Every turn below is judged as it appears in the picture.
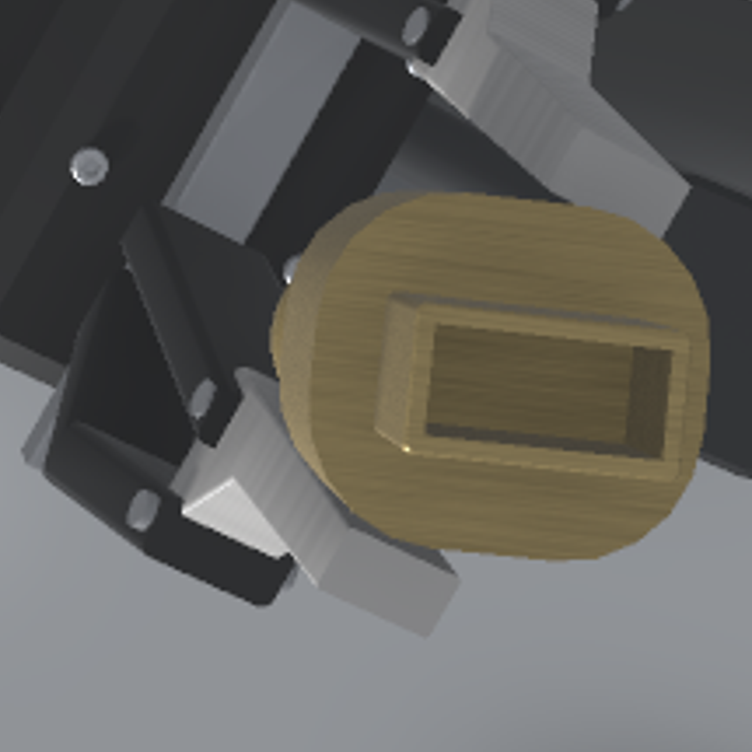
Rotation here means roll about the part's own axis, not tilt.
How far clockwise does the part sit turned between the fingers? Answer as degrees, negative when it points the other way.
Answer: -22
